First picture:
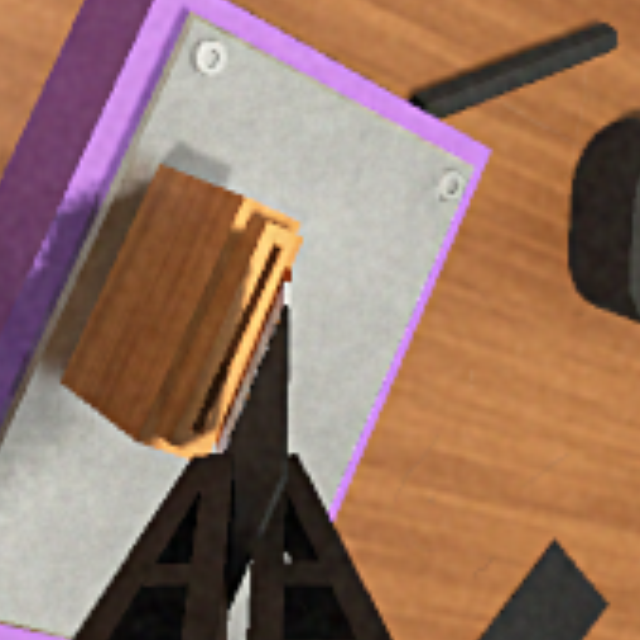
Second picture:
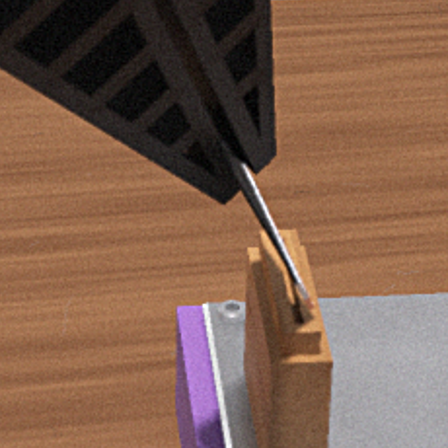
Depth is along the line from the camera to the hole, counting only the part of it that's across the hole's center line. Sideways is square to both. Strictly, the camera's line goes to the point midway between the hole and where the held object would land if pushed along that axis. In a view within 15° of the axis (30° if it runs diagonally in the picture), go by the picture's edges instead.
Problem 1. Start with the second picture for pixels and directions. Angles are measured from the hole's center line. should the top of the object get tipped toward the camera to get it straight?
no
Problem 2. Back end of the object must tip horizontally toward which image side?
Right
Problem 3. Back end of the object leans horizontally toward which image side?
Left
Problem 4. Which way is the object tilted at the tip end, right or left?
Right
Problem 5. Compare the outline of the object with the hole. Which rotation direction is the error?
Counterclockwise
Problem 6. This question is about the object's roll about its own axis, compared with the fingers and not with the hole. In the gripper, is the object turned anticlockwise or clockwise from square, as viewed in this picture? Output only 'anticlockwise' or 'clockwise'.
clockwise
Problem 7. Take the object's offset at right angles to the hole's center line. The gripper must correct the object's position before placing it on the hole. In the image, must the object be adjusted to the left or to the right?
To the right
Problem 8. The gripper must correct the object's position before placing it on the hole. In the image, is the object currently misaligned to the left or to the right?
To the left
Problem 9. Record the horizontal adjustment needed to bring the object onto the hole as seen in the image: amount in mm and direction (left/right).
1.2 mm right
